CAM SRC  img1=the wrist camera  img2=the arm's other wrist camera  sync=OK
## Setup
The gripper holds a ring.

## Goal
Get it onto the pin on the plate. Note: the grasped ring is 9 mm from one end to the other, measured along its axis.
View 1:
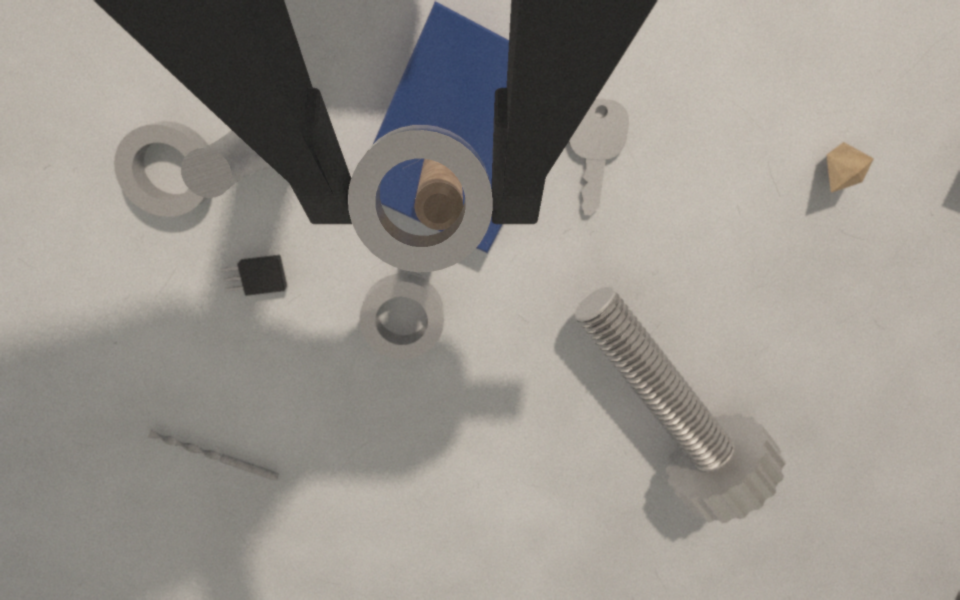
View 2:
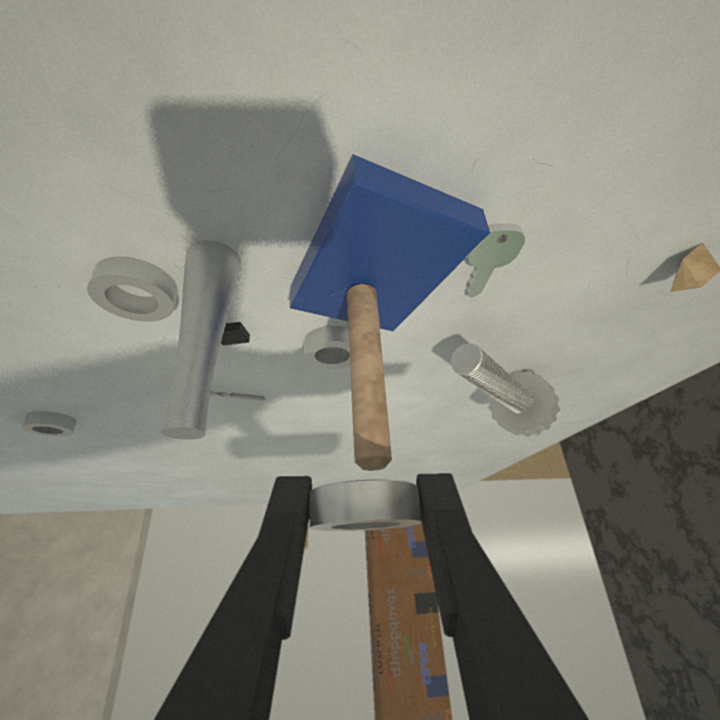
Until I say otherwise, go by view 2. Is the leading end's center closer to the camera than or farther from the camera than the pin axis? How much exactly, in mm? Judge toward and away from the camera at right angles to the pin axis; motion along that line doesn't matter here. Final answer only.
5 mm closer
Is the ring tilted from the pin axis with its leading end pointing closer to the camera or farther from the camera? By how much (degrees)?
0°
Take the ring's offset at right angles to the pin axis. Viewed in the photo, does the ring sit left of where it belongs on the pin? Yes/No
Yes
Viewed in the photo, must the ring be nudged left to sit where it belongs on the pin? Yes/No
No
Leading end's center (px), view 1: x=422, y=194
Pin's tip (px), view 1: x=438, y=208
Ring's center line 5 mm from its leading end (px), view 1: x=421, y=199
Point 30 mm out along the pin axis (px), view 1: x=435, y=248
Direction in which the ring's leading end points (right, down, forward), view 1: [-0.03, -0.35, 0.93]
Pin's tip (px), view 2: x=373, y=468
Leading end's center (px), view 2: x=363, y=490
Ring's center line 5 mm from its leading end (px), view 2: x=364, y=510
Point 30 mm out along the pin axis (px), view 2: x=382, y=593
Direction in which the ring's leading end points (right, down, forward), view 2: [-0.05, -0.88, 0.48]
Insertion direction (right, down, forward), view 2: [-0.05, -0.88, 0.48]
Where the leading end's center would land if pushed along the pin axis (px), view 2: x=362, y=465
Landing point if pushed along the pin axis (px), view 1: x=423, y=187
